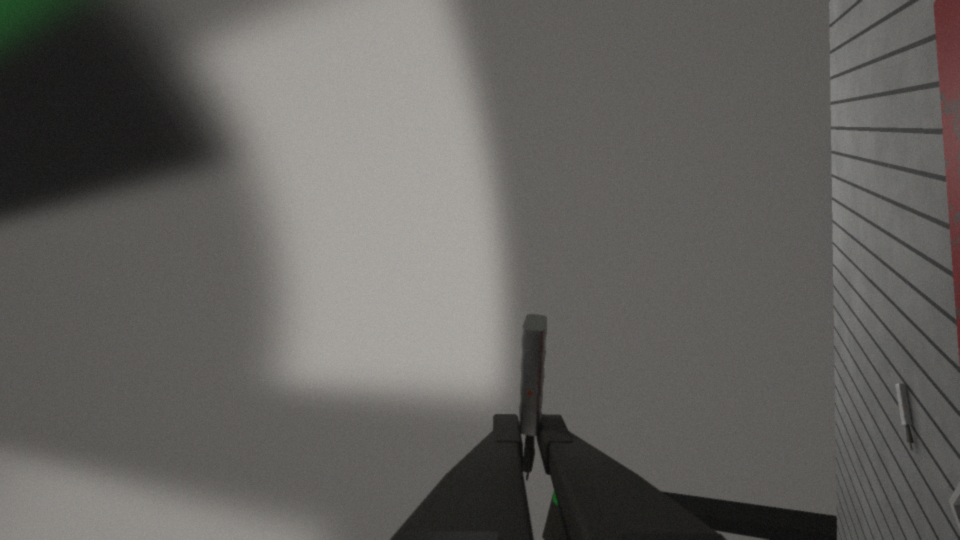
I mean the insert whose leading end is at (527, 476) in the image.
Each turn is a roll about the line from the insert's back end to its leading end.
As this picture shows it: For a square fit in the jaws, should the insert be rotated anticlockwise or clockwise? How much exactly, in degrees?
Anticlockwise, 13°
